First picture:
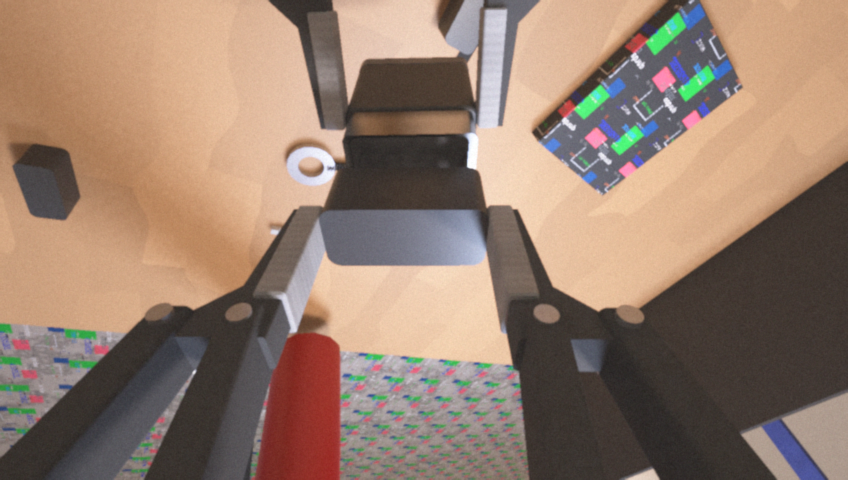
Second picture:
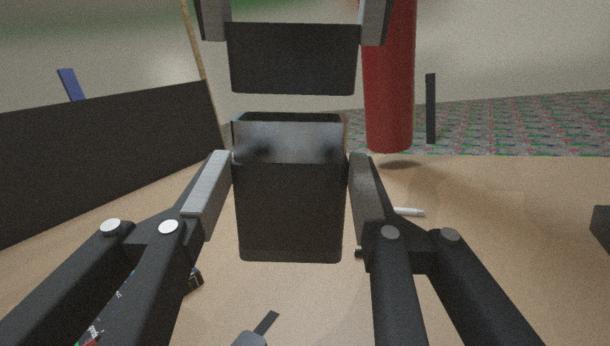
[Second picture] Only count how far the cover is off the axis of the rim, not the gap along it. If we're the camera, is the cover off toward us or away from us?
away from us

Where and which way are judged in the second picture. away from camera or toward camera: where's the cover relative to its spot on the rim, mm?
away from camera, 8 mm

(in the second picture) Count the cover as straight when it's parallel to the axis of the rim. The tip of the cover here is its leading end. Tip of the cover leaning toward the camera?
No

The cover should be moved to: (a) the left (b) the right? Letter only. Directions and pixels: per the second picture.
a

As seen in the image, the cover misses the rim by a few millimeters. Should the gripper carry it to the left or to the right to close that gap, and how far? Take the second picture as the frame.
To the left, 1 mm

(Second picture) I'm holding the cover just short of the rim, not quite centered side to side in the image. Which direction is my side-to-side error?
Rightward.
